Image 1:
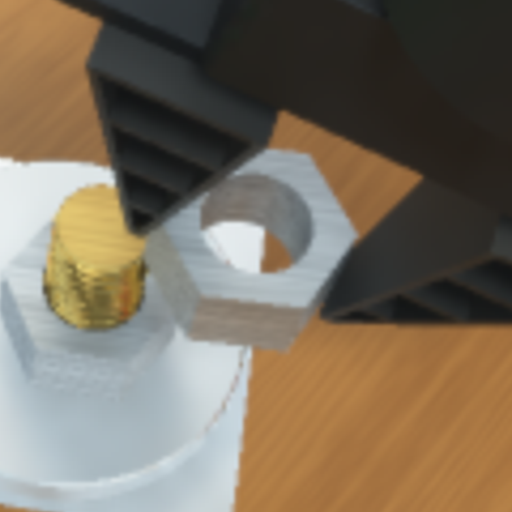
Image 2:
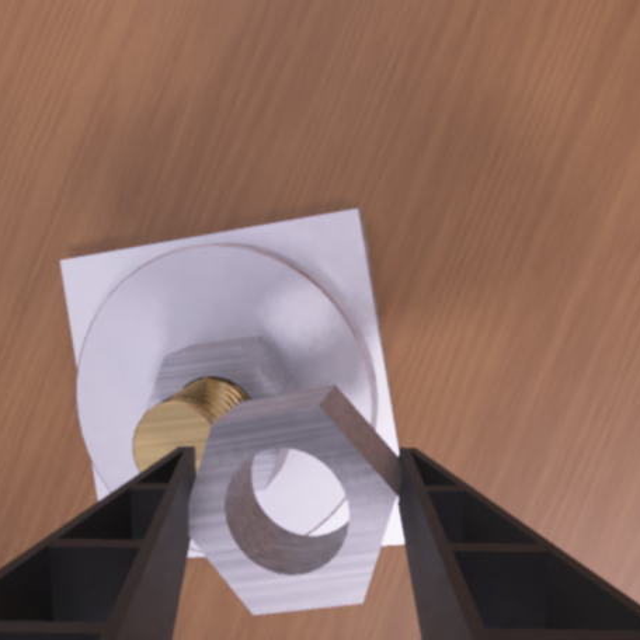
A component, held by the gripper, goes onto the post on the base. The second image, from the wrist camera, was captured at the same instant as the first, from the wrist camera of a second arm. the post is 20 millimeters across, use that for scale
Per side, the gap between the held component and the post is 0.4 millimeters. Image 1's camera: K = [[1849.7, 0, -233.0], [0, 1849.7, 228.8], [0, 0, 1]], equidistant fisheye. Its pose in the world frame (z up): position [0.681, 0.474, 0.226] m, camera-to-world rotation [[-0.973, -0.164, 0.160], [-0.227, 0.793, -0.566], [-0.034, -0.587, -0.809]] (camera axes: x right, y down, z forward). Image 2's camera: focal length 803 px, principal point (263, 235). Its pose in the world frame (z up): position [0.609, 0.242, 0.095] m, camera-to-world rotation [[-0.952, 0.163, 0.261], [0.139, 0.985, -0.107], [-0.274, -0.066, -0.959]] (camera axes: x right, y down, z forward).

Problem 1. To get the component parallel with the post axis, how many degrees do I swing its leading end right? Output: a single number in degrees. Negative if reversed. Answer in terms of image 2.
1
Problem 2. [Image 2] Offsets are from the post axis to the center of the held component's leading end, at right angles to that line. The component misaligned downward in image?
Yes
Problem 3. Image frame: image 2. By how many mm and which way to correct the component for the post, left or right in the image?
26.7 mm left
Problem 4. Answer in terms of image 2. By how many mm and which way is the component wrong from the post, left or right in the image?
26.7 mm right
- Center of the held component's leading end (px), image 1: (240, 270)
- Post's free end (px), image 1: (105, 225)
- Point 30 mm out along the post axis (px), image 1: (122, 136)
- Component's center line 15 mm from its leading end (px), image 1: (254, 228)
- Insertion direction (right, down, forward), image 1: [0.05, 0.52, 0.85]
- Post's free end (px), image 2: (176, 450)
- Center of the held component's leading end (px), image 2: (306, 478)
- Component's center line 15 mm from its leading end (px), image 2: (288, 507)
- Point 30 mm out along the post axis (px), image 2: (107, 502)
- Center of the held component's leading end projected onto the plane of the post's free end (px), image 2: (309, 473)
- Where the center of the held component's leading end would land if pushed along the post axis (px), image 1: (237, 278)
